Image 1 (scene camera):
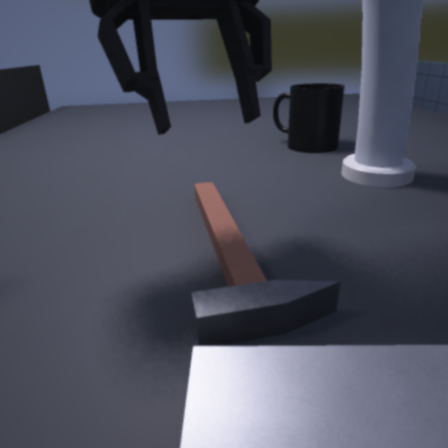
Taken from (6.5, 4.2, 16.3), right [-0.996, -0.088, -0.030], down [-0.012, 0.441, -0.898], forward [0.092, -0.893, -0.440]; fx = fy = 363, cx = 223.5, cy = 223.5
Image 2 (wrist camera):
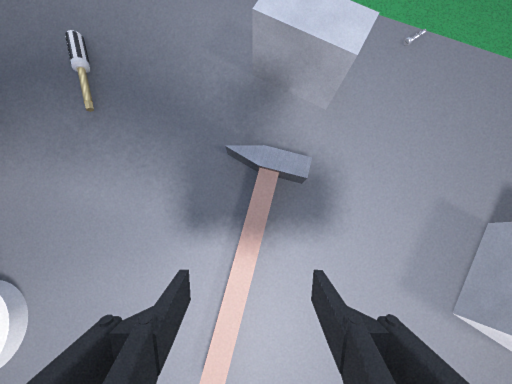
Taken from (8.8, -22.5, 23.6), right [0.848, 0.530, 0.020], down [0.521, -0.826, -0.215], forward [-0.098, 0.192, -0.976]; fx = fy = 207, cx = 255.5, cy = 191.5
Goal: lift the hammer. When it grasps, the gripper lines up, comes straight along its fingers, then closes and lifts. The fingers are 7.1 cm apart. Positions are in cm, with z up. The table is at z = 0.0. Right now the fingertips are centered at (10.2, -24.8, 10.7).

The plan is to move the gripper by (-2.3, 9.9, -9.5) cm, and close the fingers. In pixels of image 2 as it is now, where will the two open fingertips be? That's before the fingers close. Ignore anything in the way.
(249, 174) and (311, 175)

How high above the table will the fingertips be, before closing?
1.2 cm

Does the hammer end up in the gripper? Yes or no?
Yes

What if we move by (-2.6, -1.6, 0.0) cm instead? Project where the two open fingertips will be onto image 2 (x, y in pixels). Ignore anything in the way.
(136, 285) and (259, 285)

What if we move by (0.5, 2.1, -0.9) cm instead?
(220, 257) and (331, 257)

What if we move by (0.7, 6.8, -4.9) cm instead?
(258, 205) and (340, 206)

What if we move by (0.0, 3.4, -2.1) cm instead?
(226, 234) and (326, 235)

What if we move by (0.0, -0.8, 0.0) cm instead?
(181, 297) and (305, 297)

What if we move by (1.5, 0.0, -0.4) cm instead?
(213, 298) and (332, 298)

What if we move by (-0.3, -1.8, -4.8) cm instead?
(191, 290) and (281, 290)

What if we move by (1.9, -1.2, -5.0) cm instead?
(218, 298) and (307, 298)
